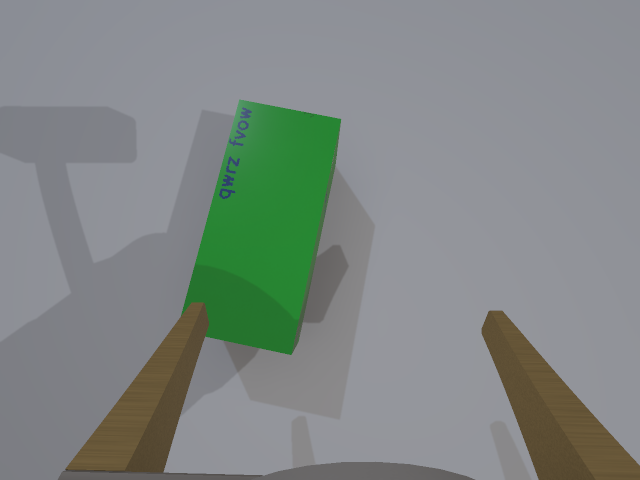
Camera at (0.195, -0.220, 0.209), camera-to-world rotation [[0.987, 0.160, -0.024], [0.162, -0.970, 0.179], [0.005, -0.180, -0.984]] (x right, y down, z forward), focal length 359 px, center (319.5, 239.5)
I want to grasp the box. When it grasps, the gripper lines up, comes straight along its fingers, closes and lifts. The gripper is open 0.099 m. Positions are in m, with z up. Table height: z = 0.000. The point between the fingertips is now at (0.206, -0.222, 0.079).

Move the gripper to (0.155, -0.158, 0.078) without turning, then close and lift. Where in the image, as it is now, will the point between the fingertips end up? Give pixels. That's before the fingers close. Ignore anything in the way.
(242, 132)

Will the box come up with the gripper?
No.
